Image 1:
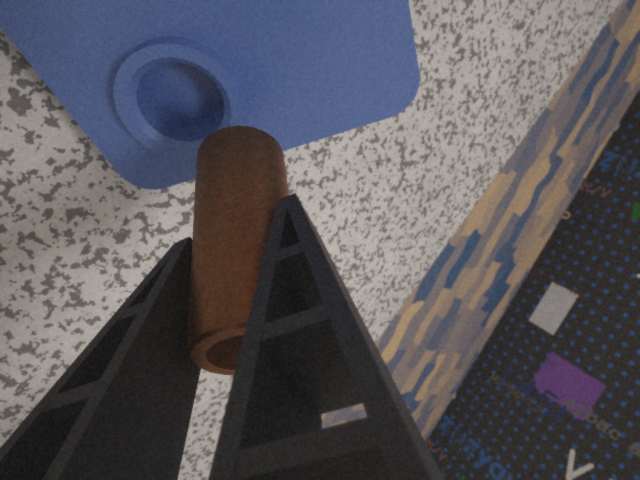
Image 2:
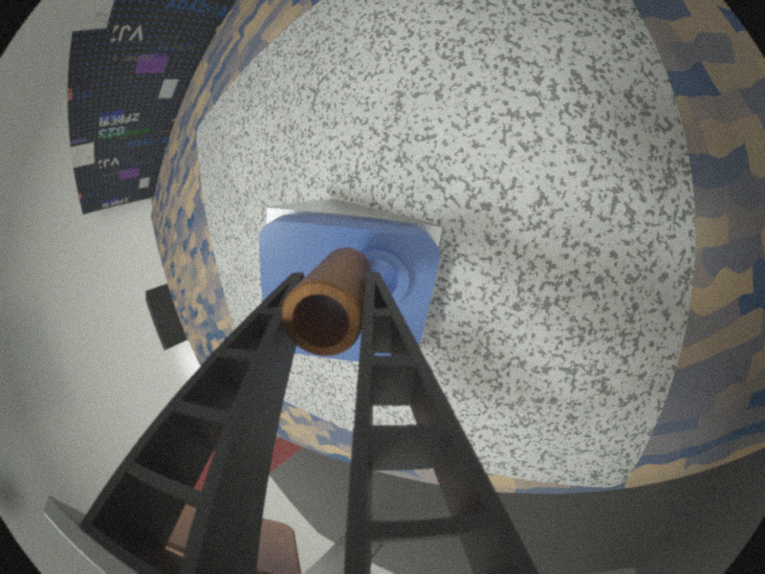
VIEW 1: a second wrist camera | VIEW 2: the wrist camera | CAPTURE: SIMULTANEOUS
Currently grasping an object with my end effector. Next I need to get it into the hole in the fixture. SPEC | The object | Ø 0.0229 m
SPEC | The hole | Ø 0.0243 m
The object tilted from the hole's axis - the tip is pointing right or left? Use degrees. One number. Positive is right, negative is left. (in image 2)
+2
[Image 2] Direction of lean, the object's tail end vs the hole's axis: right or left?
left
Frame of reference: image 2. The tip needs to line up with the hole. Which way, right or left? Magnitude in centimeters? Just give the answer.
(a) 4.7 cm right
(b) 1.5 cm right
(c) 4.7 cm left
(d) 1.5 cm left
b
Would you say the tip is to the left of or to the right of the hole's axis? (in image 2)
left
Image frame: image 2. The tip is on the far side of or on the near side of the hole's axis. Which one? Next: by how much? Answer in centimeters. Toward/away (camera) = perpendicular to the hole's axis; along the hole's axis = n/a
1.1 cm to the near side
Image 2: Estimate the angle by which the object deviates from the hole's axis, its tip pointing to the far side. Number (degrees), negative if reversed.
+8
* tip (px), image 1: [241, 161]
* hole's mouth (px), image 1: [180, 107]
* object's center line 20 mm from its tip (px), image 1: [243, 217]
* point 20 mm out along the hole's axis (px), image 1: [167, 146]
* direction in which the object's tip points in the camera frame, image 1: [-0.14, -0.78, 0.61]
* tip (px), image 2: [346, 272]
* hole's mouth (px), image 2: [375, 281]
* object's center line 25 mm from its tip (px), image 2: [337, 288]
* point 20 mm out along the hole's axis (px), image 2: [374, 299]
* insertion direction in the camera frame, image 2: [0.00, -0.44, 0.90]
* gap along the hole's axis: 1.8 cm
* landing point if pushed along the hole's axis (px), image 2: [350, 258]
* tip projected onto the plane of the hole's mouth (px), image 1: [244, 126]
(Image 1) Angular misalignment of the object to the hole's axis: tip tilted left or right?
left
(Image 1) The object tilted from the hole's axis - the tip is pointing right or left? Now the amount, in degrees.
6 deg left
